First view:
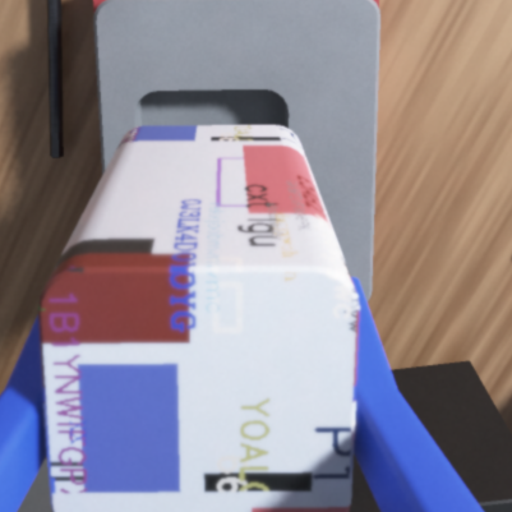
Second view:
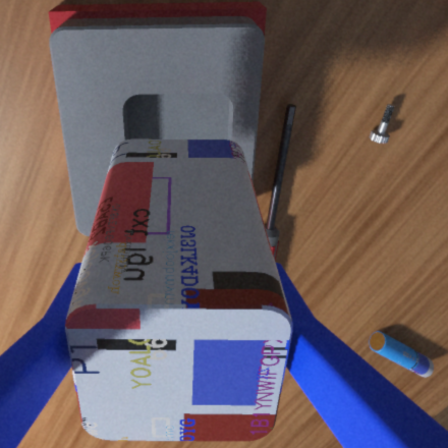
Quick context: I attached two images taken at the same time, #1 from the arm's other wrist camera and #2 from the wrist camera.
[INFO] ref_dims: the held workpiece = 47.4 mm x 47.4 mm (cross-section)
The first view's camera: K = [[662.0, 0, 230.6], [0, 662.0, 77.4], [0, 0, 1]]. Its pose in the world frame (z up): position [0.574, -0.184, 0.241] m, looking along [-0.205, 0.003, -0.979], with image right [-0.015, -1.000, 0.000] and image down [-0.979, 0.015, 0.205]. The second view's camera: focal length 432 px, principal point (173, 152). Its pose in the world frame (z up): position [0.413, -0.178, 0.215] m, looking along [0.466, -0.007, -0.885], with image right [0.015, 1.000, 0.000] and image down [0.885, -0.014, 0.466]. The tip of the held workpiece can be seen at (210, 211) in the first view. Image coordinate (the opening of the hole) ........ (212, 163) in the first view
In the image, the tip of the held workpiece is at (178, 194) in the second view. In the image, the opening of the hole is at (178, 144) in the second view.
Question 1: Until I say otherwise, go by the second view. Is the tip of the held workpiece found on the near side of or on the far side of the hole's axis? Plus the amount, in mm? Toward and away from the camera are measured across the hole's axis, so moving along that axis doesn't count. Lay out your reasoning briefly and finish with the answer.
The second view: tip at (178, 194), hole at (178, 144)
The first view: tip at (210, 211), hole at (212, 163)
Let g be the gap along the axis, d the offset away from the second view's camera, and s the offset to the right in the second view
s ≈ -0.6 mm
In the second view it looks 19.2 mm out along the axis: 0.45 g + 0.89 d = 19.2
In the first view it looks 12.4 mm out along the axis: 0.33 g - 0.94 d + 0.1 s = 12.4
Solving: g = 40.7 mm, d = 1.0 mm
So: Far side, 1.0 mm
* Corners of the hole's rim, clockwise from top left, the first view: (133, 91), (288, 88), (288, 233), (140, 235)
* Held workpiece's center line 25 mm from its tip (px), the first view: (208, 255)
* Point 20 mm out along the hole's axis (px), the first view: (210, 186)
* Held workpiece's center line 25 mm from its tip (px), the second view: (178, 236)
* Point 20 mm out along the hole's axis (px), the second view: (178, 165)
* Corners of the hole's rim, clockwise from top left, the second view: (121, 94), (234, 92), (229, 188), (128, 189)
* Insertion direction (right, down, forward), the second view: [0.00, -0.47, 0.88]
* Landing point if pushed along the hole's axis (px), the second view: (177, 146)
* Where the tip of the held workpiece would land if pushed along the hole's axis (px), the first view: (214, 160)
